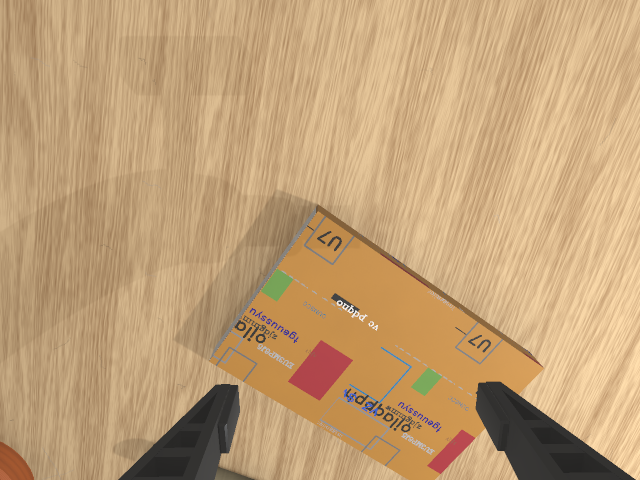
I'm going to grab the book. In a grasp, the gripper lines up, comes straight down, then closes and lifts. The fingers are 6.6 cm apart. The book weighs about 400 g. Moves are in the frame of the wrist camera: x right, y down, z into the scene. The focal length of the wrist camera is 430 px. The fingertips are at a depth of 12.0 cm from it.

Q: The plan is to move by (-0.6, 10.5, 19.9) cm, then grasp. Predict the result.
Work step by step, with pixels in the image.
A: Open fingertips: (281, 440) and (370, 439)
Their height above the table: 1.4 cm
Way in: a finger hits the book at (373, 441).
Answer: A finger hits the book on the way in.

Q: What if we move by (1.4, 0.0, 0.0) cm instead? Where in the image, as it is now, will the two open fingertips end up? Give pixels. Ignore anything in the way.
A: (291, 397) and (528, 395)

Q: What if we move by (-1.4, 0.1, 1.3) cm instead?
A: (203, 386) and (417, 384)

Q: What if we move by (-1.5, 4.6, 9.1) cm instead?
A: (244, 422) and (379, 421)

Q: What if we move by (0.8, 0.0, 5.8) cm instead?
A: (285, 346) and (444, 344)
